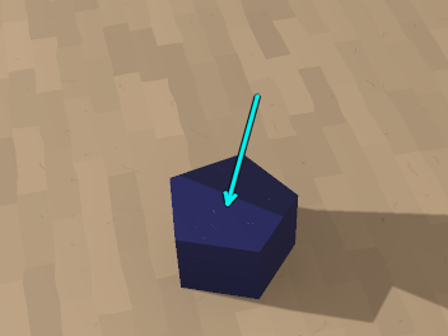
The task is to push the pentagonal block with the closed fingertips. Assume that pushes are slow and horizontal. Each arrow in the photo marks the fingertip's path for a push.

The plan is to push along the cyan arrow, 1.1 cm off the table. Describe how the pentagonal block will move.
It slides along with almost no turn.
